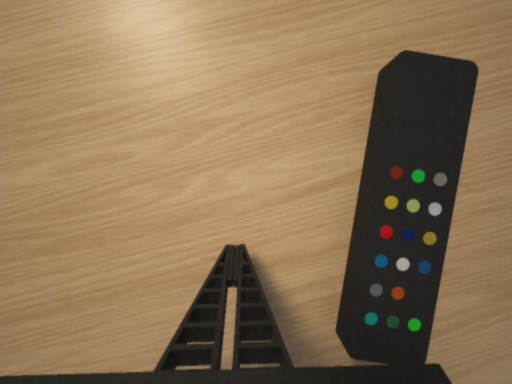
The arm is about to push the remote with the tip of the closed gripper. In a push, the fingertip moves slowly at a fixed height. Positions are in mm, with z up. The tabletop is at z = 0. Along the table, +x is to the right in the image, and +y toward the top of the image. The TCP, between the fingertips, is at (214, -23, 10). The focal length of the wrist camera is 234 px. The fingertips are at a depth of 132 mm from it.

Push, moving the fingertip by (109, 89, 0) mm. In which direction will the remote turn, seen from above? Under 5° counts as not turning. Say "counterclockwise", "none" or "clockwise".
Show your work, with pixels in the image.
The push goes from (235, 248) to (430, 89).
In the image, it goes mostly right.
The center of mass is at (401, 211).
The push's line passes above the center of mass.
Pushing right, above the center of mass, turns it clockwise.
Answer: clockwise
